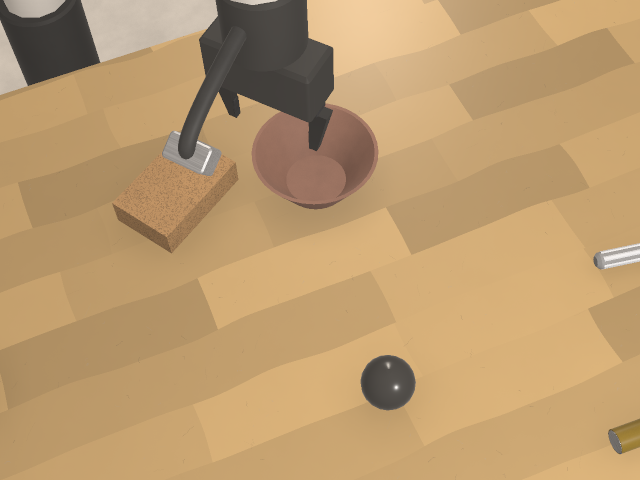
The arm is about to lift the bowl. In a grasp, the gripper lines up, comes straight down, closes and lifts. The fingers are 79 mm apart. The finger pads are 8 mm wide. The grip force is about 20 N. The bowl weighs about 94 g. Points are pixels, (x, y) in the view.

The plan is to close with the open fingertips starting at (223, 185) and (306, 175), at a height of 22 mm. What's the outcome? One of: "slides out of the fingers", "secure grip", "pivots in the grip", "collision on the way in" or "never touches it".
collision on the way in
